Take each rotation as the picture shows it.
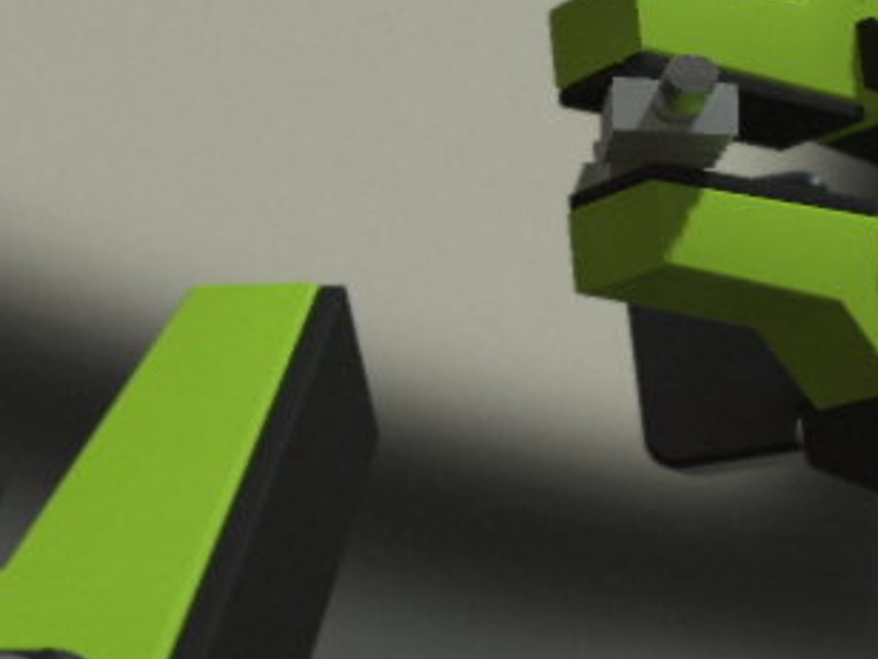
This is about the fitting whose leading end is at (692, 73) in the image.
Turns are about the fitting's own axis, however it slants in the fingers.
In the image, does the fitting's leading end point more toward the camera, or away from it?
toward
